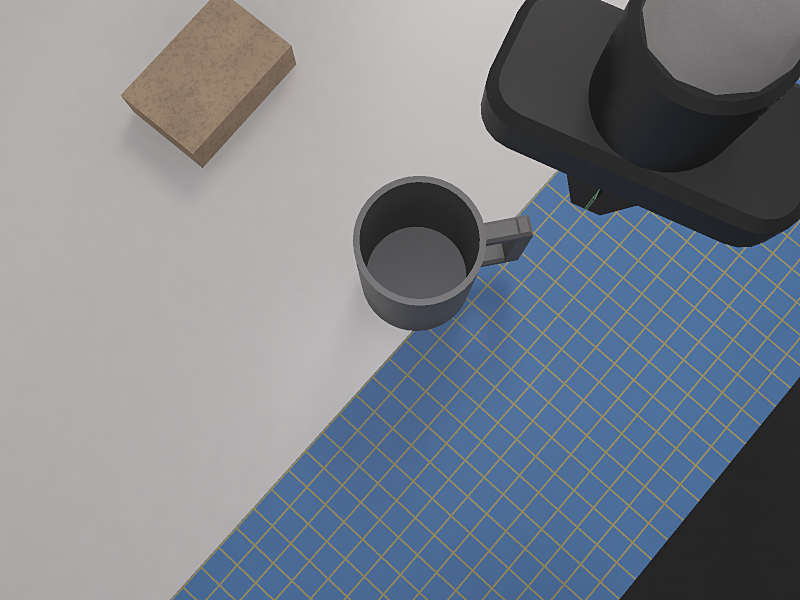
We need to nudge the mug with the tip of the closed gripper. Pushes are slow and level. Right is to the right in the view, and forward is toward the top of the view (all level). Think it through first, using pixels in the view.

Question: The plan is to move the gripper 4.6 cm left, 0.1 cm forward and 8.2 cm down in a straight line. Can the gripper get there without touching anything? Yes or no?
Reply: Path of the gripper's tip: [590, 197] to [478, 237]
Height above the table: 14.1 cm to 5.9 cm
After 6.6 cm, a finger hits the mug at [504, 236].
Answer: No
